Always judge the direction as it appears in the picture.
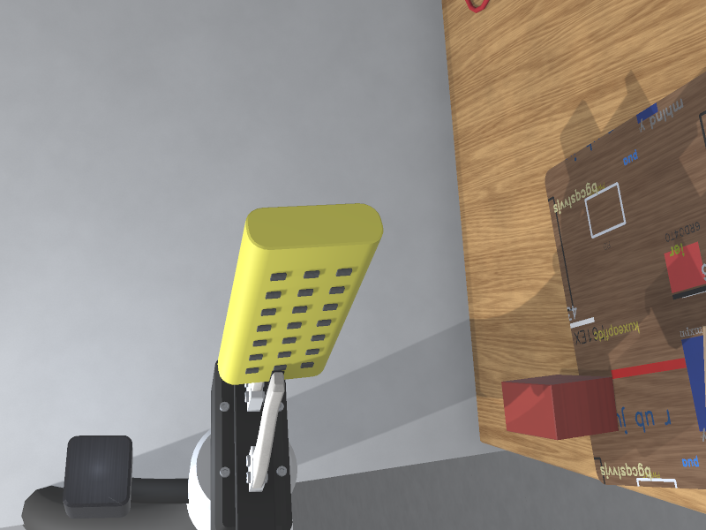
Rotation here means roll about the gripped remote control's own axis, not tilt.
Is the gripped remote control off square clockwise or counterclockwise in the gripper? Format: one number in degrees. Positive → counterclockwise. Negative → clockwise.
7.2
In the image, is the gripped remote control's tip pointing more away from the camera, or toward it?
toward
